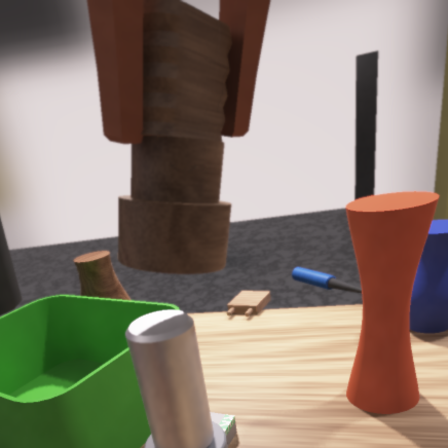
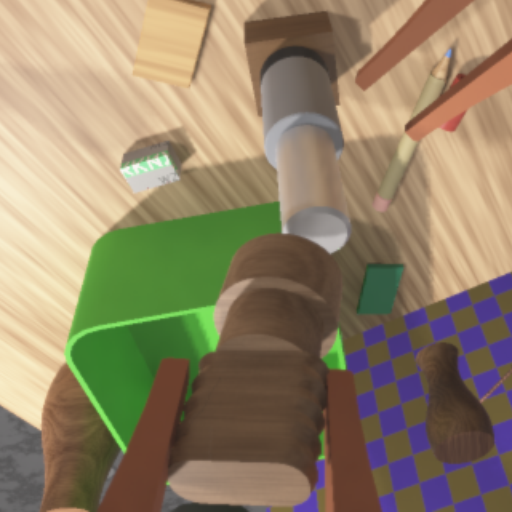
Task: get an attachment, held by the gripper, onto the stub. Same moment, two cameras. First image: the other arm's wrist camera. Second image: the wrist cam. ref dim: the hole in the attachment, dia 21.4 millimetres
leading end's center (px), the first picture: [171, 262]
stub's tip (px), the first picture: [158, 322]
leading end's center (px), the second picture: [286, 278]
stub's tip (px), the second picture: [317, 235]
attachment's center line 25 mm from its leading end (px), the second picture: [269, 348]
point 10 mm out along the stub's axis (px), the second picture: [321, 260]
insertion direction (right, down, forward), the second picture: [-0.12, -0.57, 0.81]
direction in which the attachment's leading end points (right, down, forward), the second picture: [0.10, -0.47, 0.88]
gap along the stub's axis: 14.9 mm
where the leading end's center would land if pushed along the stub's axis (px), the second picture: [282, 239]
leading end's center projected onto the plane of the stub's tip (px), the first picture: [180, 309]
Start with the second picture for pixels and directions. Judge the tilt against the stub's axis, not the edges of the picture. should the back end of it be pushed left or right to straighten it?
right
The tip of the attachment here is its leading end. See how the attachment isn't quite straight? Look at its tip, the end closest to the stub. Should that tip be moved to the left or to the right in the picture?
Left
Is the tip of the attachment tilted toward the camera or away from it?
away
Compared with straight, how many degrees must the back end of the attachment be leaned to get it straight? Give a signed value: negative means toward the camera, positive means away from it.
+8°
